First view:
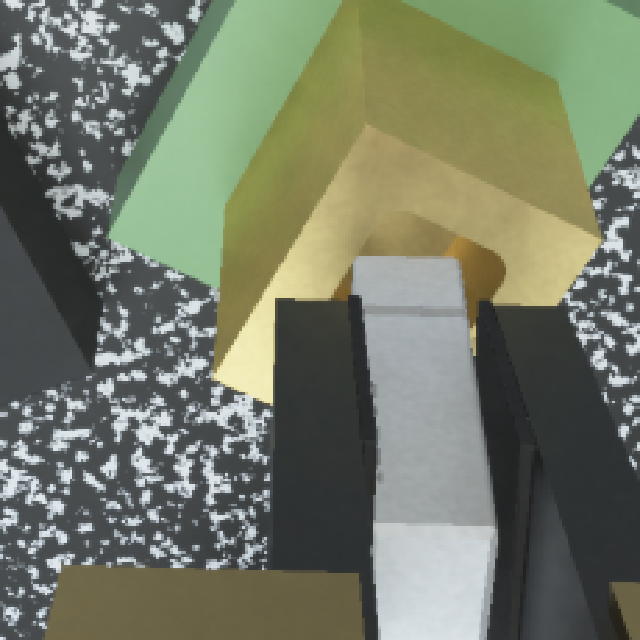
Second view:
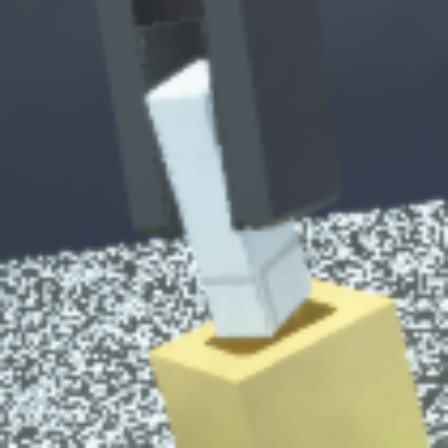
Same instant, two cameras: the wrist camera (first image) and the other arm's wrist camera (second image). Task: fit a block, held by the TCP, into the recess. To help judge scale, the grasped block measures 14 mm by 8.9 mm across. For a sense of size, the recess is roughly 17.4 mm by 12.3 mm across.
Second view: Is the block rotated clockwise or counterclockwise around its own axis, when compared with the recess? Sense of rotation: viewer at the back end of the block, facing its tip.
Counterclockwise
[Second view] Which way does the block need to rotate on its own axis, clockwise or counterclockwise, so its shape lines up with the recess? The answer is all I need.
Clockwise
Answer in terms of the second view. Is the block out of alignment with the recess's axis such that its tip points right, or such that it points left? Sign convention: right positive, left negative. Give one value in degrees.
0.8
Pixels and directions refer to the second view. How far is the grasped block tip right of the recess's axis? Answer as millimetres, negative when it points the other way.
0
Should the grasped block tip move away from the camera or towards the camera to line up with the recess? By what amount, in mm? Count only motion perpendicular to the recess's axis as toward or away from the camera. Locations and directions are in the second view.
0 mm
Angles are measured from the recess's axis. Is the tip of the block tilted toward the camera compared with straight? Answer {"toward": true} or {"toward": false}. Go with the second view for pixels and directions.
{"toward": false}
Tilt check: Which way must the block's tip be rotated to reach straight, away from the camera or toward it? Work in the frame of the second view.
The tip must be rotated 1.5° toward the camera.
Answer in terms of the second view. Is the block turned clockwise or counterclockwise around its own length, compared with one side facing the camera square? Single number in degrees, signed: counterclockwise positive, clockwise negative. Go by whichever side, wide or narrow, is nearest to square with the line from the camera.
-34.5
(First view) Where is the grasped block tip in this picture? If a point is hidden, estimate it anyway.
(401, 323)
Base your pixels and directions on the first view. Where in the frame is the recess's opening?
(402, 311)
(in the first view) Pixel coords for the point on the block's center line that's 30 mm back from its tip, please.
(421, 544)
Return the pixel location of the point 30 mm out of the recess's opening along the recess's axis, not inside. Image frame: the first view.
(421, 518)
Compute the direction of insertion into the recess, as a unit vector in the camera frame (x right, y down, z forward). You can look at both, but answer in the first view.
[0.02, -0.53, 0.85]
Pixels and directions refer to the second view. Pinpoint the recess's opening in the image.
(271, 325)
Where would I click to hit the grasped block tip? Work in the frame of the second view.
(267, 316)
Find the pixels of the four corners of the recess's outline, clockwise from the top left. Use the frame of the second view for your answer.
(198, 343), (295, 295), (344, 308), (246, 358)
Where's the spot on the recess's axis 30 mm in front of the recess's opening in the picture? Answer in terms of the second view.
(219, 131)
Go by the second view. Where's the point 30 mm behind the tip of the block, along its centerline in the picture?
(211, 123)
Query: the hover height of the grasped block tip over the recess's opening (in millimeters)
2 mm
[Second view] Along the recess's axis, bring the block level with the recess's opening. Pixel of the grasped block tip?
(270, 326)
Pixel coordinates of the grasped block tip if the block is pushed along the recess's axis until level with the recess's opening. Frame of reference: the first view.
(401, 313)
